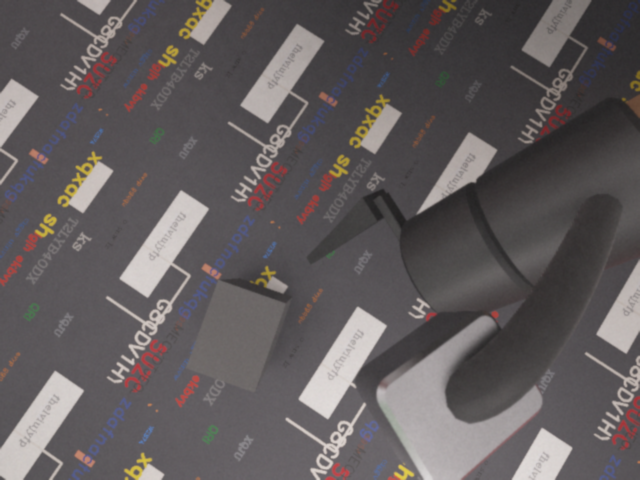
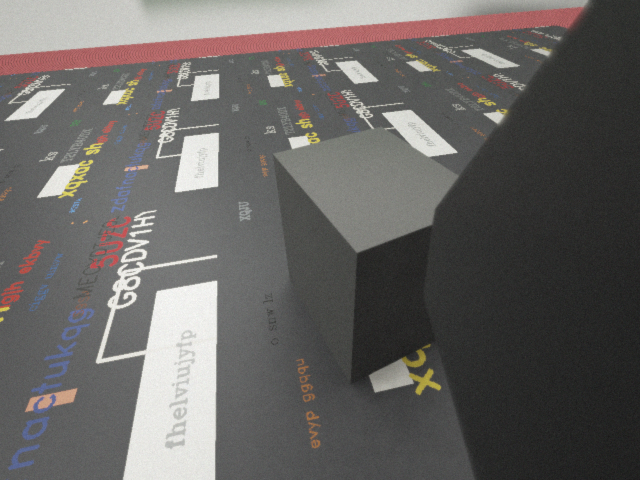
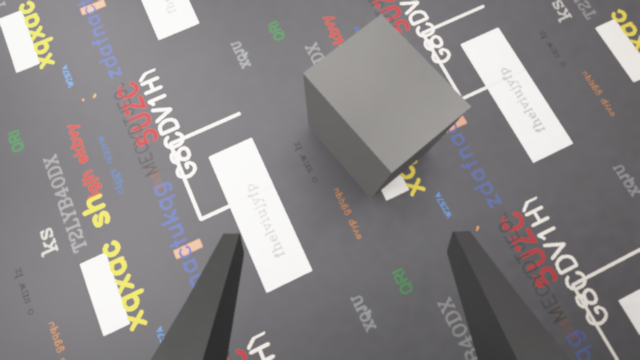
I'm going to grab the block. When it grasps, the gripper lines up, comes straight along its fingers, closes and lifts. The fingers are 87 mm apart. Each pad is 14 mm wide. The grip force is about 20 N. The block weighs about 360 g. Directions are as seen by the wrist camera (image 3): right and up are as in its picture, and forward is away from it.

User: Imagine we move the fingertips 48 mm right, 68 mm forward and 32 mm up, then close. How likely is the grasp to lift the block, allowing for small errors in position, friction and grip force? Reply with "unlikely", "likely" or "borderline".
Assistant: unlikely
